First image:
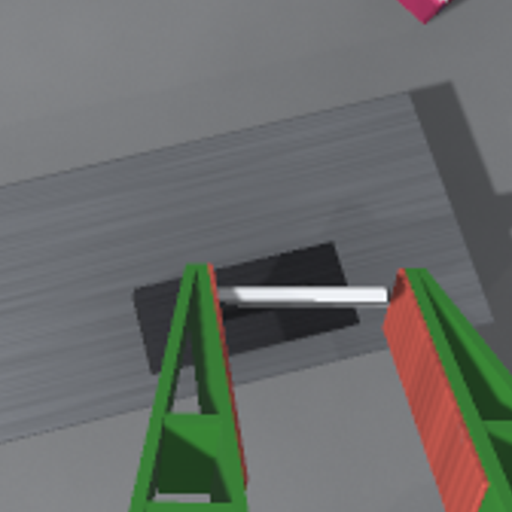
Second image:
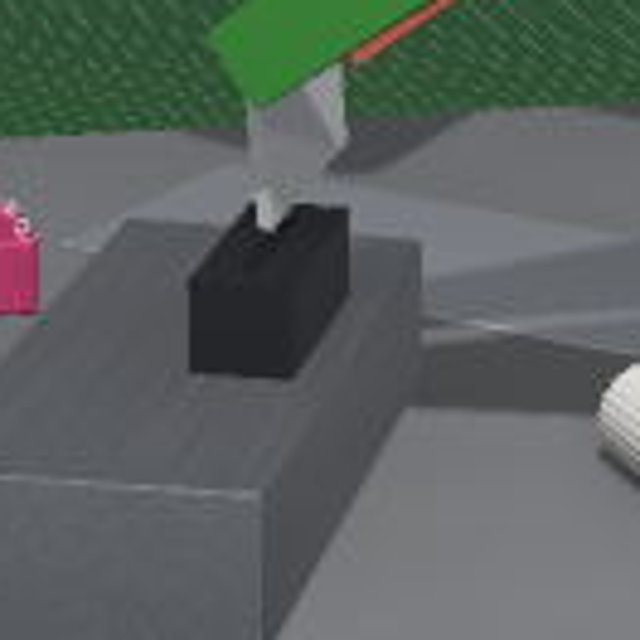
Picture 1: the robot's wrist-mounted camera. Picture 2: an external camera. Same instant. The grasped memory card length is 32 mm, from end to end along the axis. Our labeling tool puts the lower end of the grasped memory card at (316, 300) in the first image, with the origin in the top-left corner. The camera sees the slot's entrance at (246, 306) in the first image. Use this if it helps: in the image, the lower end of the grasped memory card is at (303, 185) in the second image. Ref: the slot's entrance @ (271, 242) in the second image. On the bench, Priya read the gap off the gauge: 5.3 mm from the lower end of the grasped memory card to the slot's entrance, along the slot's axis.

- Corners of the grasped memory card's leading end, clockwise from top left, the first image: (244, 294), (390, 294), (392, 307), (245, 306)
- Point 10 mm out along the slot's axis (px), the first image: (254, 300)
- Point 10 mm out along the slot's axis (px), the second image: (271, 175)
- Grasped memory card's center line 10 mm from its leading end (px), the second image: (298, 128)
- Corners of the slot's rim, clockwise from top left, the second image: (282, 215), (300, 216), (260, 270), (240, 269)
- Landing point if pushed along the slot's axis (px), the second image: (303, 219)
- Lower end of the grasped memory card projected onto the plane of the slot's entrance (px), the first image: (310, 303)
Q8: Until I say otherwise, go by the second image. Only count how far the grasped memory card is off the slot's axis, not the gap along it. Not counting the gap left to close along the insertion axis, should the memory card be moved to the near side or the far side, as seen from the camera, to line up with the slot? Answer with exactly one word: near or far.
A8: near
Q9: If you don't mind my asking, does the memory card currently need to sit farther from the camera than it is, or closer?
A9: closer
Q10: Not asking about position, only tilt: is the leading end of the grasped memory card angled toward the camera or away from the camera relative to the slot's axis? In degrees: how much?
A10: 17° away
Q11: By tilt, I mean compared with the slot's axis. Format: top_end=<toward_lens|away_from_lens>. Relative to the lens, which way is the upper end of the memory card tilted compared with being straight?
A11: top_end=toward_lens
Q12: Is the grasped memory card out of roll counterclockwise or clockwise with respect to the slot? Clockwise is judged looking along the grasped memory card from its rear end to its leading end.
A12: Clockwise
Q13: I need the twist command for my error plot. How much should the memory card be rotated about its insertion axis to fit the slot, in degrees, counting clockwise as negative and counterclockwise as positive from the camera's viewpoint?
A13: 14°
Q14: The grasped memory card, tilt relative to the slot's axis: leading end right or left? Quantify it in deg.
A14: 4° right
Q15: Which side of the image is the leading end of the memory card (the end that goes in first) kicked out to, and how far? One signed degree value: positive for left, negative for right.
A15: -4°
